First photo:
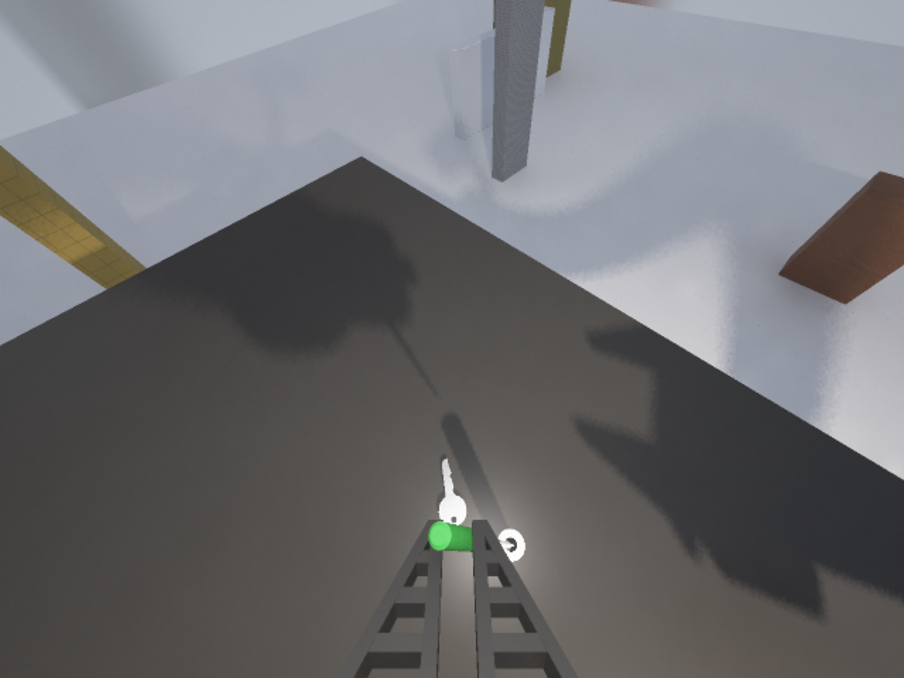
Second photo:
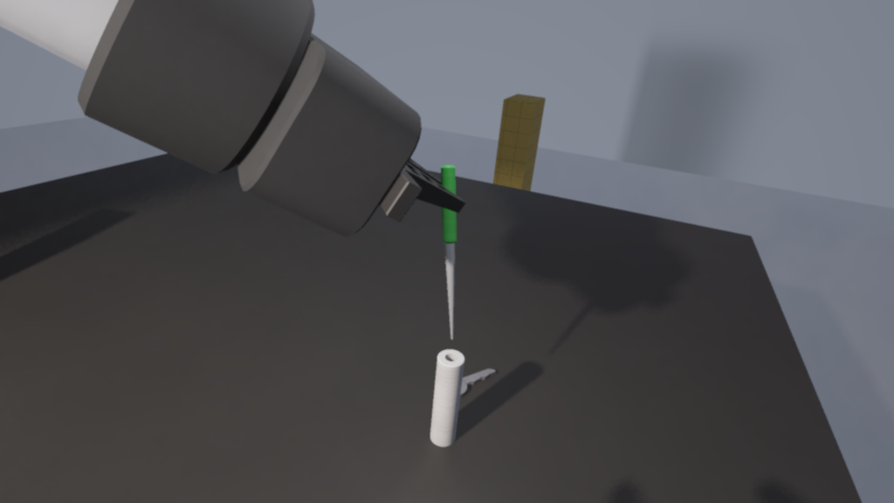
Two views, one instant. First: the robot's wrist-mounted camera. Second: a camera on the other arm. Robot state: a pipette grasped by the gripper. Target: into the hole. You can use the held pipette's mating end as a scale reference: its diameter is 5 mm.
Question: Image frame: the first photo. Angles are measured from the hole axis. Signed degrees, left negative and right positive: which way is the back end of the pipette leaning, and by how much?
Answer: -18°
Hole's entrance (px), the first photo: [510, 544]
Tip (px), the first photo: [512, 545]
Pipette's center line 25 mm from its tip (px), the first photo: [497, 543]
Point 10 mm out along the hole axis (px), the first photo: [512, 544]
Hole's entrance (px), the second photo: [451, 357]
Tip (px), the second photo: [452, 339]
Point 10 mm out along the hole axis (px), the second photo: [452, 341]
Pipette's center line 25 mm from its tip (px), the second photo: [450, 288]
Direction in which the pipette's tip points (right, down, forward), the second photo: [0.02, 0.99, 0.15]
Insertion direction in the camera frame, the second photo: [-0.08, 0.90, 0.43]
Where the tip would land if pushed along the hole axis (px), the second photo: [450, 357]
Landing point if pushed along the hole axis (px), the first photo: [510, 545]
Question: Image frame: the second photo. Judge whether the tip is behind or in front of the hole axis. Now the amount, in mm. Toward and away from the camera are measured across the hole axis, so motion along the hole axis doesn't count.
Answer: 0 mm
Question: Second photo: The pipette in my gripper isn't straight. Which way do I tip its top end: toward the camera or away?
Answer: Toward the camera.
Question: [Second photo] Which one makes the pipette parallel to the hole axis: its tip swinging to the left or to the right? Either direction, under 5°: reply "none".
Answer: Left
